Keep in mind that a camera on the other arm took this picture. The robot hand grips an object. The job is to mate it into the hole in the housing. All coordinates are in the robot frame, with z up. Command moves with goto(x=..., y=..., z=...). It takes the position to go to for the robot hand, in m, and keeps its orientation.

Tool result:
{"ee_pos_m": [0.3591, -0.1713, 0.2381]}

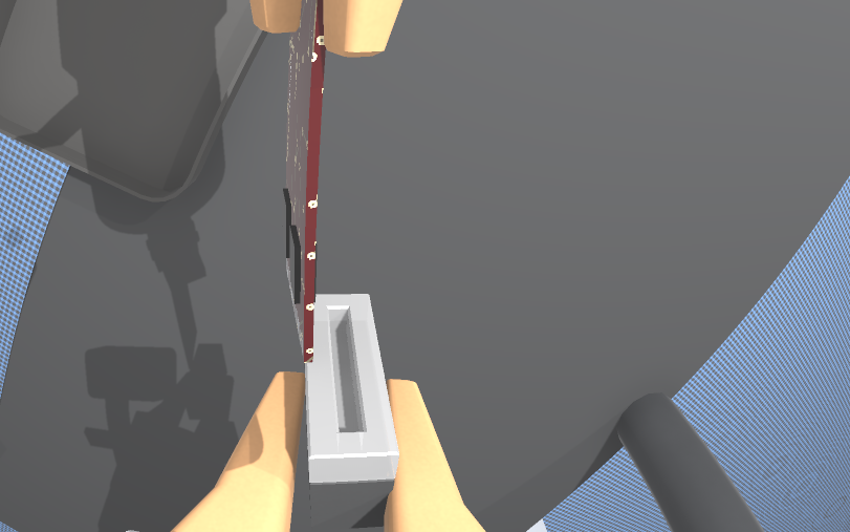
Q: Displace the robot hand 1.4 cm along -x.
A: goto(x=0.3451, y=-0.1713, z=0.2381)
